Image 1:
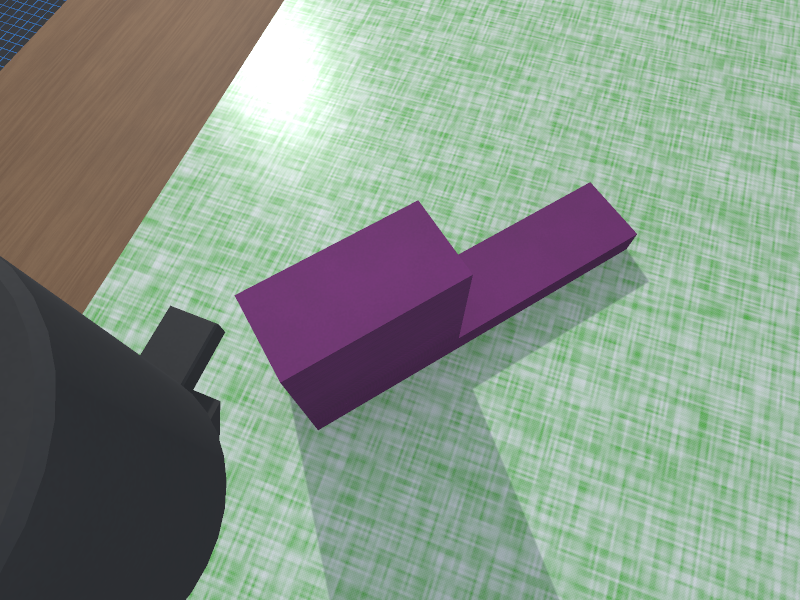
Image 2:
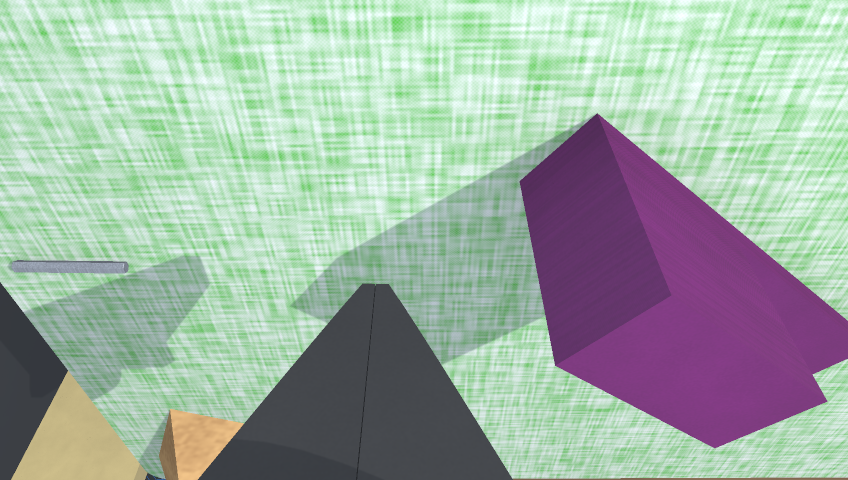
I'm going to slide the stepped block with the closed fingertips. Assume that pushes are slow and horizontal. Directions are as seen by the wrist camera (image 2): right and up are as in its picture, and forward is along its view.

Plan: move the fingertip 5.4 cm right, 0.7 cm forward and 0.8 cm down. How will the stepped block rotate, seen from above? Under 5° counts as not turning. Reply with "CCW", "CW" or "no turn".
no turn
